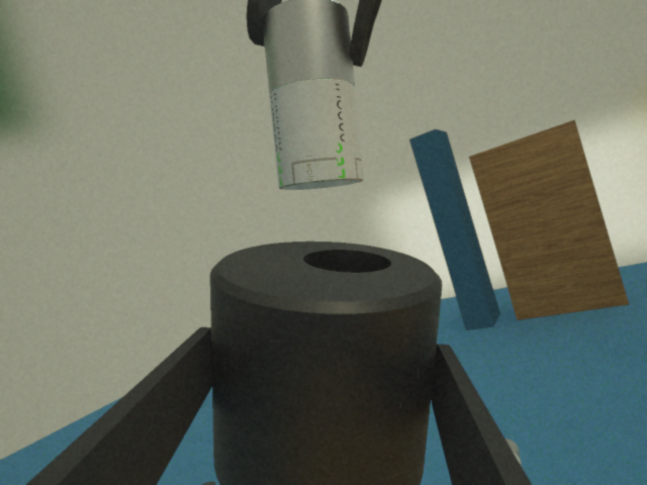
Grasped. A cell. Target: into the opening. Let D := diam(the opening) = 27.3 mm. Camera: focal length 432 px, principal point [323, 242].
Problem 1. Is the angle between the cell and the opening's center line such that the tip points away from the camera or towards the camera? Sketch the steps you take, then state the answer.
If it were straight, the cell would be seen about 85° from end-on
It's seen about 95° from end-on
Its rear end leans 95 - 85 = 10° away from the camera, so its tip points towards the camera
Answer: Towards

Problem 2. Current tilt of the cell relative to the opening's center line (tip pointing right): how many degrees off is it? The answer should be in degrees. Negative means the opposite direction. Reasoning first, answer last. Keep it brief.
Tip at [321, 185]
50 mm back along its center line: [305, 19]
If it were straight, that would be at [327, 7]
The difference has a component of 23.8 px left
At about 3.43 px/mm, that's 23.8 / 3.43 = 6.9 mm
Its rear end leans asin(6.9 / 50) = 8° that way, so its tip points right
Answer: 8

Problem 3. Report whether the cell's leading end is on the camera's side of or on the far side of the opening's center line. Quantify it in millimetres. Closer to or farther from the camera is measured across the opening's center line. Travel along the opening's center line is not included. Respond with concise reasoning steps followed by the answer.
Tip at [321, 185], opening at [347, 260]
Gap along the axis ≈ 22.5 mm
Pushed straight in, it lands at [318, 256]
Its miss has a component of 2.3 px away from the camera
Scale that way ≈ 0.8 px/mm
Offset = 2.3 / 0.8 = 2.9 mm
Answer: Far side, 2.9 mm

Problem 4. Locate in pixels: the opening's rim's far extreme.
[346, 249]

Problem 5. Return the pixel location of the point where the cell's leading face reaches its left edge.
[279, 189]

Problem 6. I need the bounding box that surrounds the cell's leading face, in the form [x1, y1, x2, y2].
[279, 179, 363, 190]

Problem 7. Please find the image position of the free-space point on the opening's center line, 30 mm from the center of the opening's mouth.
[352, 161]

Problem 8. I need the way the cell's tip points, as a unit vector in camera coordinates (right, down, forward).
[0.10, 0.99, 0.05]
